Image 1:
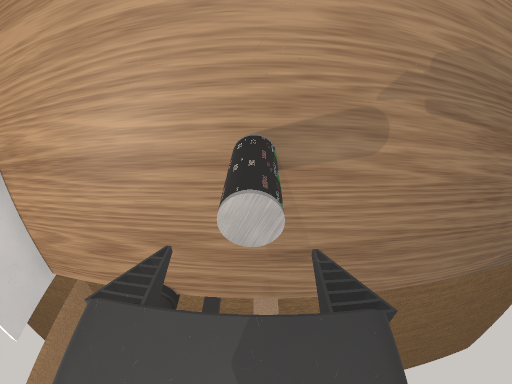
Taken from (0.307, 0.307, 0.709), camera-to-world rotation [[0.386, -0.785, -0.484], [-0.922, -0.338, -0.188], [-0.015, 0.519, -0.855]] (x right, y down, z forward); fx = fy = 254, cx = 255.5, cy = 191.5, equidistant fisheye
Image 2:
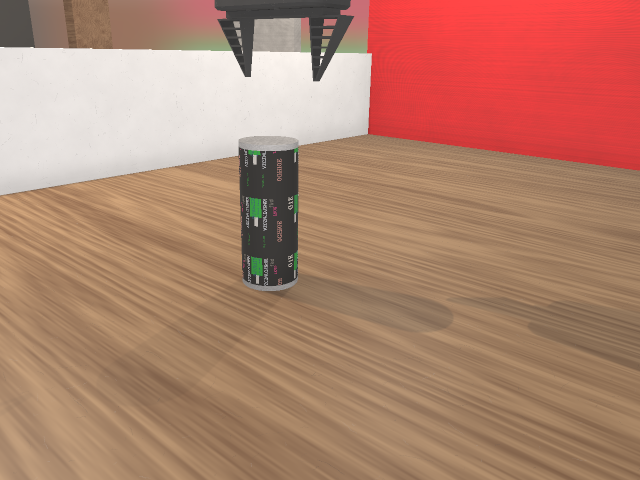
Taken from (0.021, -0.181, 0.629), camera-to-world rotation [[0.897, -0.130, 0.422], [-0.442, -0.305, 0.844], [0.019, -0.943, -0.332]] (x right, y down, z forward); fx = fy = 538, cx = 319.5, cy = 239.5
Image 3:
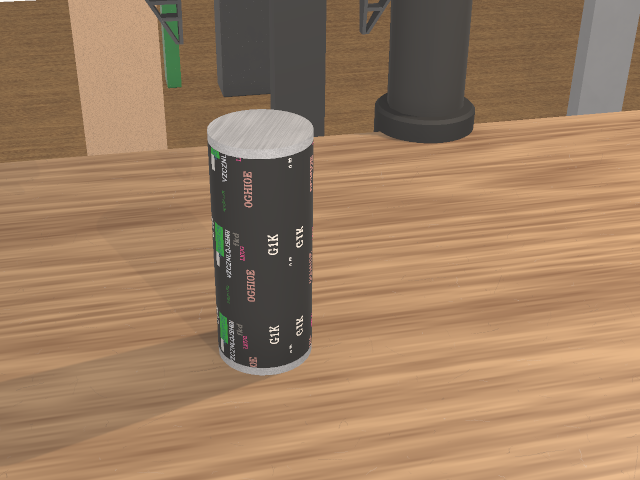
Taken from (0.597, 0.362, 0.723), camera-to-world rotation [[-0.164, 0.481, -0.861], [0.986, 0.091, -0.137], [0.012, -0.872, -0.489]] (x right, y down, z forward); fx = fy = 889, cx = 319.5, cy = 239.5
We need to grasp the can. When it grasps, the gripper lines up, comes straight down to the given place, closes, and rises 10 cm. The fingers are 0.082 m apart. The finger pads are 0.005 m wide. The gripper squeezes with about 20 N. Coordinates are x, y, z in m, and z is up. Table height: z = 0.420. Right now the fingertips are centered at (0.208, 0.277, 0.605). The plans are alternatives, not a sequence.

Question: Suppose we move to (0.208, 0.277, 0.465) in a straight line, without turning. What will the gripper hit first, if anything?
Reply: The can

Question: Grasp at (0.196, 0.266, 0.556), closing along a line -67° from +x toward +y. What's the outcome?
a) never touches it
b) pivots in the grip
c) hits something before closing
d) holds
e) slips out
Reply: a

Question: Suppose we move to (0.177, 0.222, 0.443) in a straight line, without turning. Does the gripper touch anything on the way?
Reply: Yes.

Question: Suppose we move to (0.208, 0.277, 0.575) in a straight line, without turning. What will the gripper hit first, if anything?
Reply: Nothing

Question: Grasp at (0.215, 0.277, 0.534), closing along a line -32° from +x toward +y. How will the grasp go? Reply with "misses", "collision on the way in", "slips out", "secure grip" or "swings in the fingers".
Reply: slips out

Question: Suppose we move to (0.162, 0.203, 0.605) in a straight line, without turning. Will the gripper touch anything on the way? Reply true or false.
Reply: false

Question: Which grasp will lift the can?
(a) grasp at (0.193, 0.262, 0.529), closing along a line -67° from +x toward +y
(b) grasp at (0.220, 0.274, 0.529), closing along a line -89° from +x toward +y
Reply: (a)

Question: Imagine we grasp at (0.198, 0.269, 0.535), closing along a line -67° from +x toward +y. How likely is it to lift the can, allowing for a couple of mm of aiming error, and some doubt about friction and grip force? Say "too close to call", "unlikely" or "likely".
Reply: likely

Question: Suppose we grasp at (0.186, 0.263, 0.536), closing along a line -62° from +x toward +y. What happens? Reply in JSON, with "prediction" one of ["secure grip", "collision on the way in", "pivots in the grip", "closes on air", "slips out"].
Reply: {"prediction": "secure grip"}

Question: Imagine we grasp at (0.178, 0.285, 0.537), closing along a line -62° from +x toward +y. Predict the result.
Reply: A finger hits the can on the way in.

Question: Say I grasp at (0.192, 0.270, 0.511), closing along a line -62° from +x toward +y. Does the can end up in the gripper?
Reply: Yes.

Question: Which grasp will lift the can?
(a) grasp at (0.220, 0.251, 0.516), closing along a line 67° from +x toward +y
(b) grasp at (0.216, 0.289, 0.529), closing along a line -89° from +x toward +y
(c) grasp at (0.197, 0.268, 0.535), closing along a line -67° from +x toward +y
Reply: (c)
